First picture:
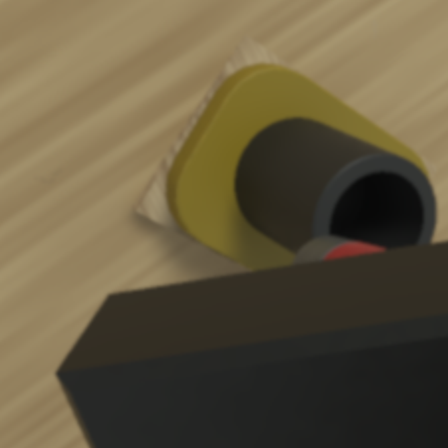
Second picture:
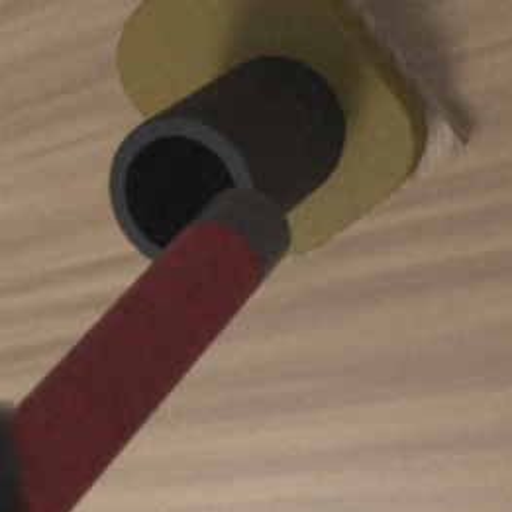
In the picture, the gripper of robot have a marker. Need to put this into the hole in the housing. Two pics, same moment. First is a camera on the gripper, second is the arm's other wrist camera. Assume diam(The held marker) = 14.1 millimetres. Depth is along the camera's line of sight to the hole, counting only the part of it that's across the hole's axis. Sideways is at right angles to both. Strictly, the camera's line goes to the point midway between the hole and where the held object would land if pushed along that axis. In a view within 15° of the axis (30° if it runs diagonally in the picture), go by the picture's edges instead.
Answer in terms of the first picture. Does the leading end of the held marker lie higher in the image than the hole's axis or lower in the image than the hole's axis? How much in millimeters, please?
lower, 13 mm

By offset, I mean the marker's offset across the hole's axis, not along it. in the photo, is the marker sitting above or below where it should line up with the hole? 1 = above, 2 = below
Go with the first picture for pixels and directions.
2

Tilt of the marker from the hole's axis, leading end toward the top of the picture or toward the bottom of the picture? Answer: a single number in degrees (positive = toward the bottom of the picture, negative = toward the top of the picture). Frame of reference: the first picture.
7

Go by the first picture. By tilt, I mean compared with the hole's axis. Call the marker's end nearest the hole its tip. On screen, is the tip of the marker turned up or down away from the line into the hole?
down

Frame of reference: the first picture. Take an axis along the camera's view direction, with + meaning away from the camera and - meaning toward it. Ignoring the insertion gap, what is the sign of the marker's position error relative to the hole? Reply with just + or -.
-

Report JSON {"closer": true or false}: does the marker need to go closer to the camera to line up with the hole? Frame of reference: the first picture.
{"closer": false}

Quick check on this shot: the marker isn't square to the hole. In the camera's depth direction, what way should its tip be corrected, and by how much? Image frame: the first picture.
Toward the camera, 6°

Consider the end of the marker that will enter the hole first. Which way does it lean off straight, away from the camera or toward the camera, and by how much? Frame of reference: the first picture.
Away from the camera, 6°
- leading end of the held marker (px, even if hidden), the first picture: (324, 274)
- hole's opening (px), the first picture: (378, 223)
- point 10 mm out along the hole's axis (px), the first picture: (404, 237)
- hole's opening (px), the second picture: (179, 197)
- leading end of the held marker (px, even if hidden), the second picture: (249, 226)
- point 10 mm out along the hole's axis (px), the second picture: (150, 217)
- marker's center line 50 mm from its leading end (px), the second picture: (80, 416)
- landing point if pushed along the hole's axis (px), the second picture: (277, 203)
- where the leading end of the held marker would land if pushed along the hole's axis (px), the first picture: (299, 258)

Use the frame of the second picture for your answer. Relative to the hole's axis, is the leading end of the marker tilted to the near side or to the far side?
near side

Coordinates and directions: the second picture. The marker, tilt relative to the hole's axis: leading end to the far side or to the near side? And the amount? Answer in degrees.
near side, 7°
